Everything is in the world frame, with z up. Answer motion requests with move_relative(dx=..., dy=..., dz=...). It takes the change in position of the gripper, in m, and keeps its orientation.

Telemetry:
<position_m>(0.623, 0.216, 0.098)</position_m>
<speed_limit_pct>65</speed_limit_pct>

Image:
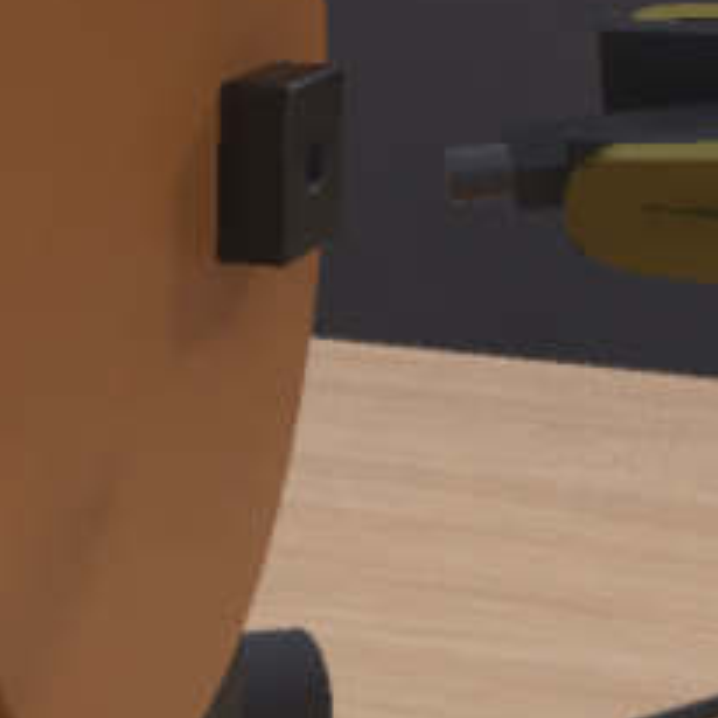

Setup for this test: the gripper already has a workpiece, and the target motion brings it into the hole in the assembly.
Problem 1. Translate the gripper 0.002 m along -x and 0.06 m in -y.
move_relative(dx=-0.002, dy=-0.060, dz=0.000)
